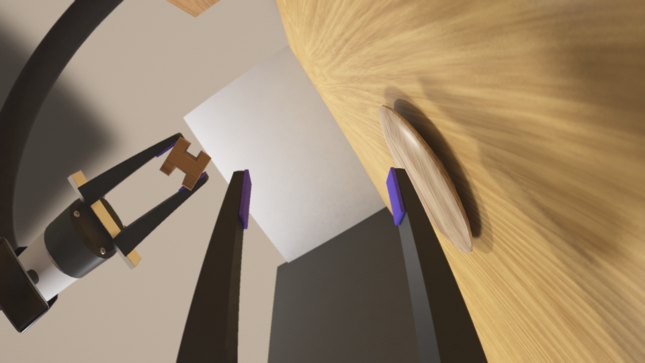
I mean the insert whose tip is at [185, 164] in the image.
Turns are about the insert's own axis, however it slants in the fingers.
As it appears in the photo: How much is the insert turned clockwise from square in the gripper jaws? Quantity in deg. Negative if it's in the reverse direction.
-24
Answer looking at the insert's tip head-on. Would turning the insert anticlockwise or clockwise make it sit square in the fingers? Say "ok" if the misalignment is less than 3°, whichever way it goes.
clockwise
